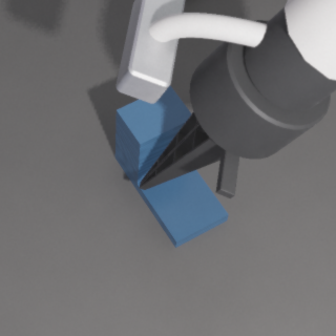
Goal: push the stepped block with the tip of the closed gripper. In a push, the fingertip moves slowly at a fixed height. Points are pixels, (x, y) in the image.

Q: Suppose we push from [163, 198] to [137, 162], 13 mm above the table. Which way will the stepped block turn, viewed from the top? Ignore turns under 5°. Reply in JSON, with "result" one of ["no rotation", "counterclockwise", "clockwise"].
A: {"result": "clockwise"}
